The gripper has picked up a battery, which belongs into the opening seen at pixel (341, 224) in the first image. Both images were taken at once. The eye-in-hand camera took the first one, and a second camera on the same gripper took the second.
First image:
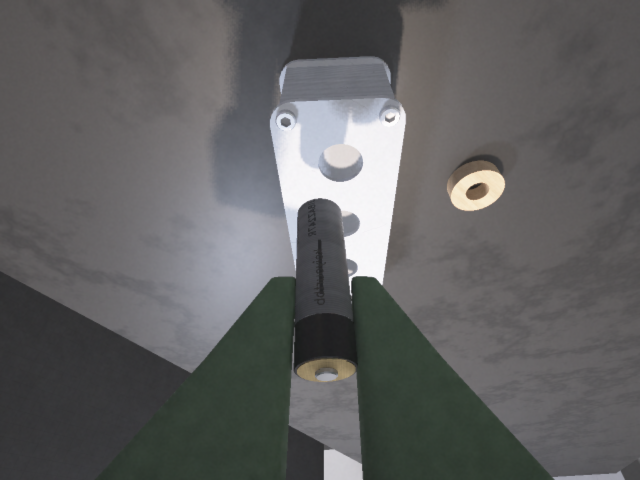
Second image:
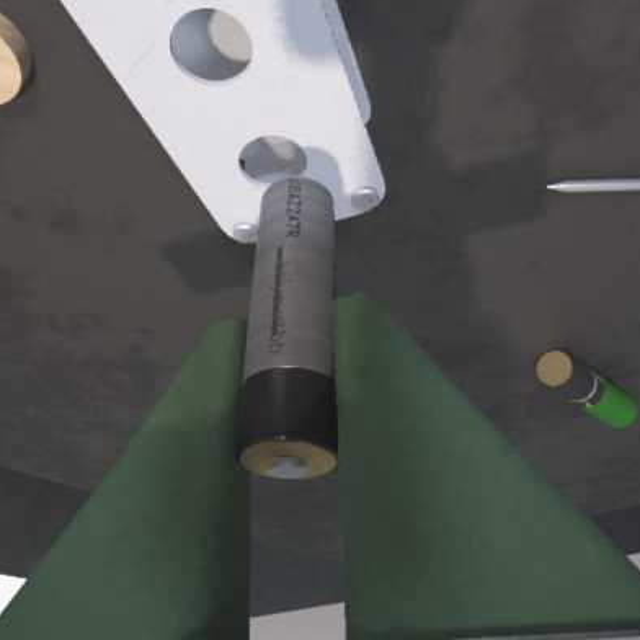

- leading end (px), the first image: [319, 214]
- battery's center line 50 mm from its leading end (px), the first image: [326, 371]
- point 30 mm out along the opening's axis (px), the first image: [344, 283]
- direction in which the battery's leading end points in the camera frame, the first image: [-0.04, -0.73, 0.68]
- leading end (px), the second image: [297, 203]
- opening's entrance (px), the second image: [211, 49]
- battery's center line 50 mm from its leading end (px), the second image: [287, 461]
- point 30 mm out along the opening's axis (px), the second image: [192, 143]
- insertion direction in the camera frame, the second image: [-0.01, -0.73, 0.68]
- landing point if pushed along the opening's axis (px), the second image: [296, 139]
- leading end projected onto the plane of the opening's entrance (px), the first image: [319, 175]
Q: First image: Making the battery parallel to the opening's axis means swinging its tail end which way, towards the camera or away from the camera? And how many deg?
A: towards, 0.3°
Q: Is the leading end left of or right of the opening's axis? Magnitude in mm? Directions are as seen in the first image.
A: left, 8 mm
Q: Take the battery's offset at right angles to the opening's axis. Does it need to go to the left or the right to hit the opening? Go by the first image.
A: right
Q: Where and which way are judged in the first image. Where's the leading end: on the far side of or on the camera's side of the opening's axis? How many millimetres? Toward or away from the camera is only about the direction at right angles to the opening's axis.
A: camera's side, 26 mm
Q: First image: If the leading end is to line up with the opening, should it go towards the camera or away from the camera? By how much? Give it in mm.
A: away, 26 mm
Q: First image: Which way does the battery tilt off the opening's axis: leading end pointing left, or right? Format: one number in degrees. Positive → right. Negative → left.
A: -2.1
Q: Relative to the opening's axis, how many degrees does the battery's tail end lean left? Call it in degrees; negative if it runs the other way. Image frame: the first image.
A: -2.1
